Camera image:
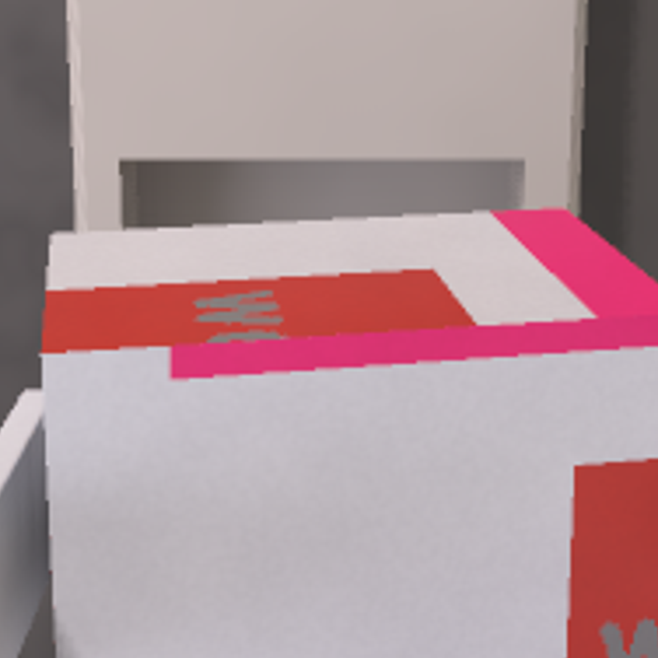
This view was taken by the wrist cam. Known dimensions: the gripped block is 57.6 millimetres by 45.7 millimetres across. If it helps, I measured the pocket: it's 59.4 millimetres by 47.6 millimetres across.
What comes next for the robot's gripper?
Swing the gripped block's back end 10° left, pivoting on its leading end. Shift the gripped block 6.1 mm farther from the camera. Then guide it straight in.
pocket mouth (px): (322,313)
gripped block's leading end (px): (316,412)
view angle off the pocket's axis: 20°
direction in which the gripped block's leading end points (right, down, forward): [-0.17, -0.22, 0.96]
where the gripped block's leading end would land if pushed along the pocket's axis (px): (319,275)
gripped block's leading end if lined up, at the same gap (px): (320,461)
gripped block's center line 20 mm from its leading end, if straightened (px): (314,497)
